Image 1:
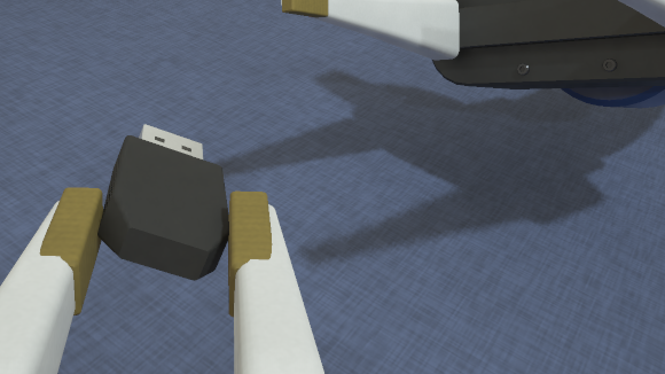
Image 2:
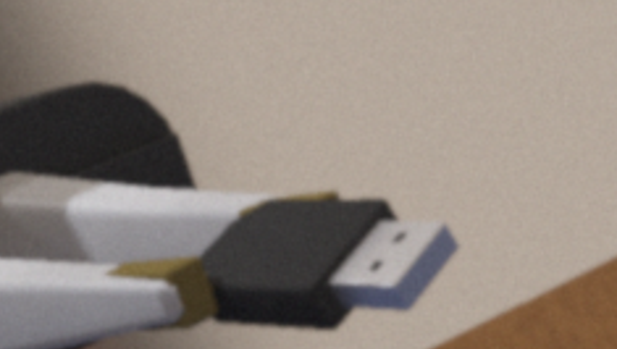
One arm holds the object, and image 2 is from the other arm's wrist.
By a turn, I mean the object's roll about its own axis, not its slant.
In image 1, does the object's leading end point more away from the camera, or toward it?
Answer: Away
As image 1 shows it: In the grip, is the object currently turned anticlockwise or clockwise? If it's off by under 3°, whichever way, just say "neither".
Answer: Clockwise
